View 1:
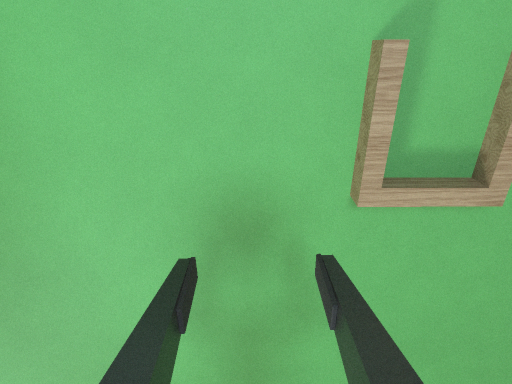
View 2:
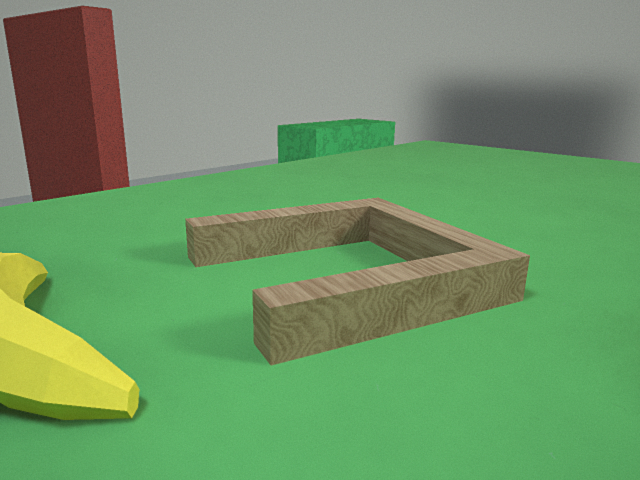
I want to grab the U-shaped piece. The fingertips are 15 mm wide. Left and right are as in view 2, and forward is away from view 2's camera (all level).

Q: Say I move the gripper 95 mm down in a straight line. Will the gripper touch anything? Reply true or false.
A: false
